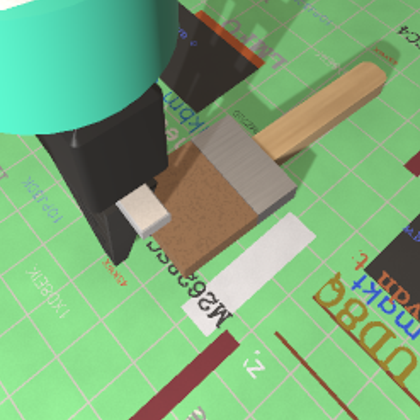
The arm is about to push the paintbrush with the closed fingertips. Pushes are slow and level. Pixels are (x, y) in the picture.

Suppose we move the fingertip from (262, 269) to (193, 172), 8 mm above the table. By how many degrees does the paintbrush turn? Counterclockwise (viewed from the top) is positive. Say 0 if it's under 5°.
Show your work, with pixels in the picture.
In the picture, it goes mostly up.
The center of mass is at (249, 162).
The push's line passes left of the center of mass.
Pushing up, left of the center of mass, turns it clockwise.
Answer: -25
